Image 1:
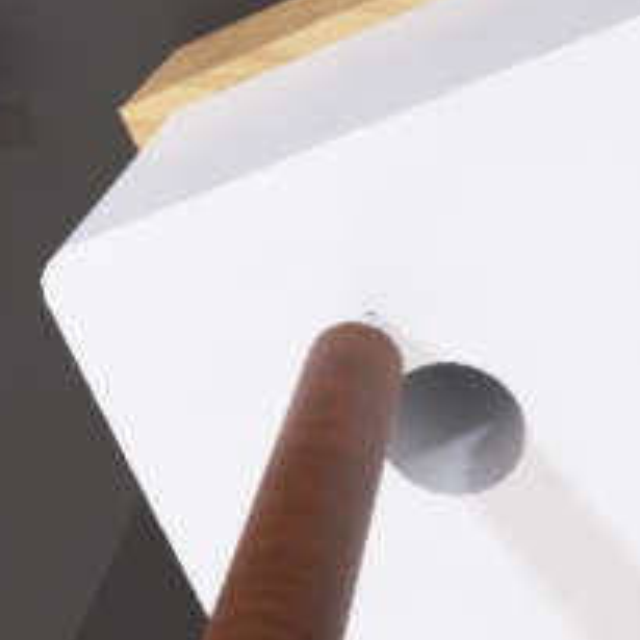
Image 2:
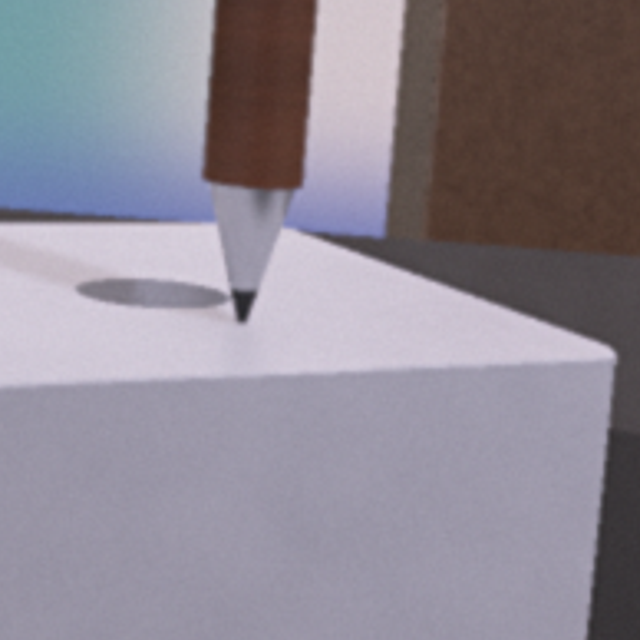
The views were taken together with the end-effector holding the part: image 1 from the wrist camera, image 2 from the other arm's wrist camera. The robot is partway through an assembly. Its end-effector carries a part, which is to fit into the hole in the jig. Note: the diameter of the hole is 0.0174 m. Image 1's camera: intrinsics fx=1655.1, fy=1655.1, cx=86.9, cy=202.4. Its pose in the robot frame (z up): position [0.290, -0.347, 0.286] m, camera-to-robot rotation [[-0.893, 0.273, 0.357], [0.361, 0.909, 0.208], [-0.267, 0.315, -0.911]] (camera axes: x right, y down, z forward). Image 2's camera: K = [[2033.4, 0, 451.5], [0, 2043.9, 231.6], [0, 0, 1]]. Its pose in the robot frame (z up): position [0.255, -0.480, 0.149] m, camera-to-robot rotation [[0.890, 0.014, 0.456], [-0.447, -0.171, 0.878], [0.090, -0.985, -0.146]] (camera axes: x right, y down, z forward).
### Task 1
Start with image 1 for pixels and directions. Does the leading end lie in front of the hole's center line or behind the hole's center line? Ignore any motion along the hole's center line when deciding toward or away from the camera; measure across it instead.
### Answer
In front
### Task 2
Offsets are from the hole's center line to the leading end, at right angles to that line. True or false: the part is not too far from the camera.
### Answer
True
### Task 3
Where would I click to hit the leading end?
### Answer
[370, 315]
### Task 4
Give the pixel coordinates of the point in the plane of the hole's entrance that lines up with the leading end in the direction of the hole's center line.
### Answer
[370, 314]
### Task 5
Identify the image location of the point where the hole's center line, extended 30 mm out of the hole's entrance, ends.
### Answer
[430, 560]
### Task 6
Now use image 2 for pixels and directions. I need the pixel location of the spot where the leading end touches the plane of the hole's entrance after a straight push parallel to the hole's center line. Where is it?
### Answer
[241, 323]
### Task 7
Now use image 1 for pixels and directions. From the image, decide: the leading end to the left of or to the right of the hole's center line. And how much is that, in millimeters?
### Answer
Left, 12 mm
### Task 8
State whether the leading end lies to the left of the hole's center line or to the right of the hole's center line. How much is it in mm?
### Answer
Left, 12 mm
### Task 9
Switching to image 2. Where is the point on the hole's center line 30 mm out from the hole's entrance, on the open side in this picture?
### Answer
[172, 22]
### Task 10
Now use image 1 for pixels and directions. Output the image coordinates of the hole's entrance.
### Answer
[450, 429]
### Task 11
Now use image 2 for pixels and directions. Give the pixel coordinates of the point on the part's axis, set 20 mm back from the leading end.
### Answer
[256, 133]
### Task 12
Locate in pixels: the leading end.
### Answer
[241, 322]
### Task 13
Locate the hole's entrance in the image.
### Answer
[153, 293]
